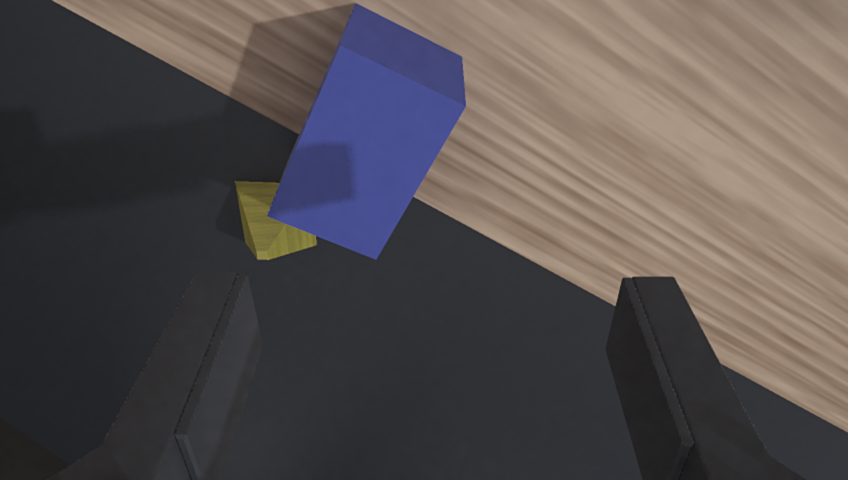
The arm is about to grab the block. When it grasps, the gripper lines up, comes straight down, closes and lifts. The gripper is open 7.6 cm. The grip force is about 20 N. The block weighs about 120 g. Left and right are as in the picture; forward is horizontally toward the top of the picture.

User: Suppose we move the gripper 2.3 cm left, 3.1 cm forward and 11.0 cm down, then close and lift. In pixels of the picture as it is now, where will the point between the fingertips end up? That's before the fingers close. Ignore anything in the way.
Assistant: (364, 7)

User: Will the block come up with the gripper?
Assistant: No.
